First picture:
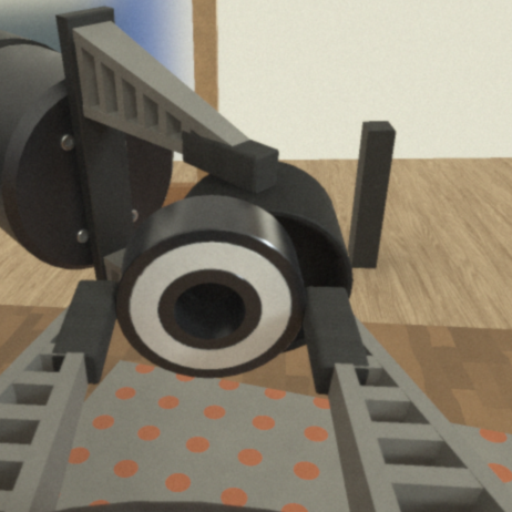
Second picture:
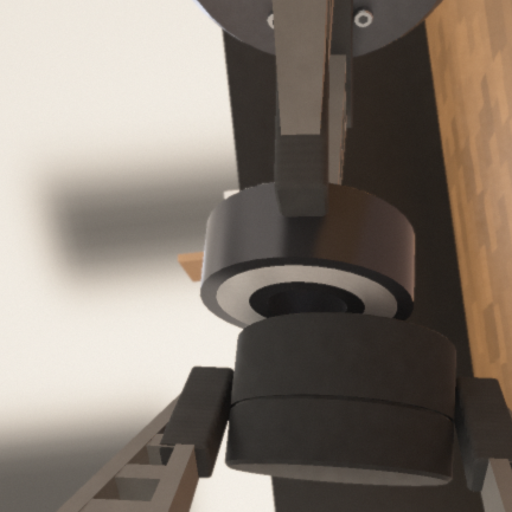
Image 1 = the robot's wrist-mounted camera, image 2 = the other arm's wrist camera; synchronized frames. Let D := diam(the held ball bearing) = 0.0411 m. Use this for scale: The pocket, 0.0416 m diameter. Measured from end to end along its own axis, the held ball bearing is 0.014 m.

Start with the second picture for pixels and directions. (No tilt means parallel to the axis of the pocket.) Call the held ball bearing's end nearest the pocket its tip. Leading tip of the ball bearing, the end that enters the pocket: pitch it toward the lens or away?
Away

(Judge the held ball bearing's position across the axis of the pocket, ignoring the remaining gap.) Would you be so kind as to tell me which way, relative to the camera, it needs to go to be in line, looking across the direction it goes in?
Away from the camera

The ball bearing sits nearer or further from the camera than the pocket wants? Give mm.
Nearer, 11.8 mm.

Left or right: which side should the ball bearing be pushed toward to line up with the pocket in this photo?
right
